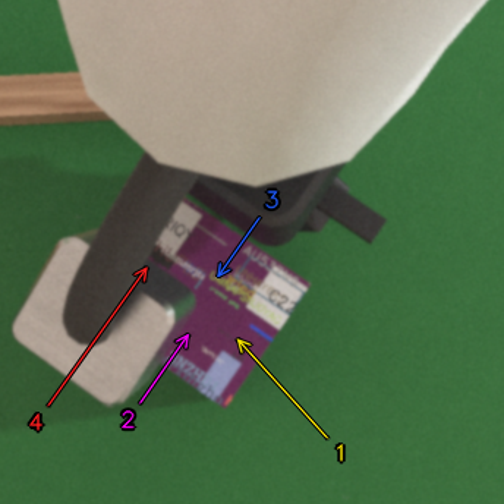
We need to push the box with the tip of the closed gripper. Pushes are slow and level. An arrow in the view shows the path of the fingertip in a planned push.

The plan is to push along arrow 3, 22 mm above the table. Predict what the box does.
It slides along with almost no turn.
